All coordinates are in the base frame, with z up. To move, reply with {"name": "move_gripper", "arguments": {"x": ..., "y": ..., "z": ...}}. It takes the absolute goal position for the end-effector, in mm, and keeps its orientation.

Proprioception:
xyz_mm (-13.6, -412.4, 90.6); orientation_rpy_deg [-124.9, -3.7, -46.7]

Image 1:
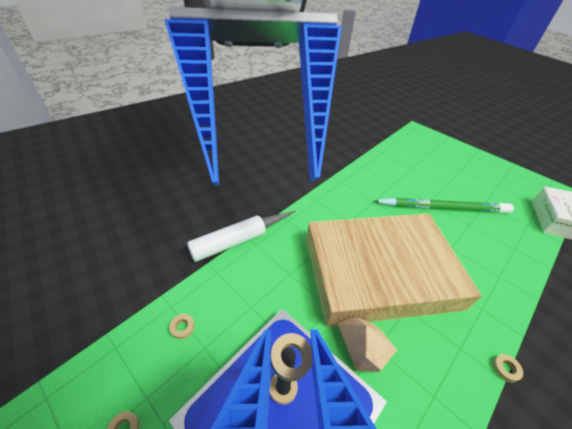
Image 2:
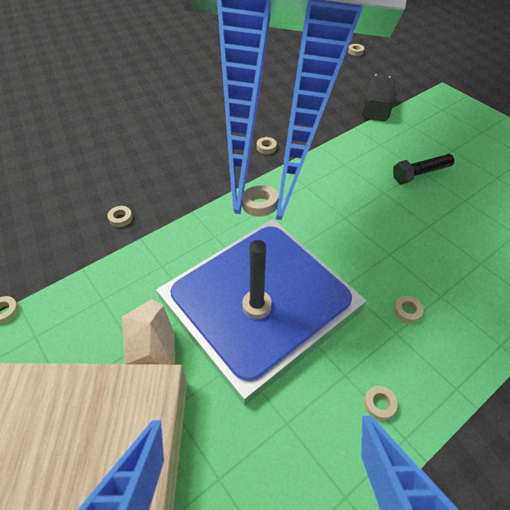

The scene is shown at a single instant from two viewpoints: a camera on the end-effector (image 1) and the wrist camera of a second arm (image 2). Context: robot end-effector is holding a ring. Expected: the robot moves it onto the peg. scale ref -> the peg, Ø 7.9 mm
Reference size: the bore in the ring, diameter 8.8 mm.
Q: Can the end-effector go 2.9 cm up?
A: {"name": "move_gripper", "arguments": {"x": -13.6, "y": -412.4, "z": 119.6}}
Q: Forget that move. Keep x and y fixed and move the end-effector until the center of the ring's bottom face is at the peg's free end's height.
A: {"name": "move_gripper", "arguments": {"x": -13.6, "y": -412.4, "z": 71.5}}
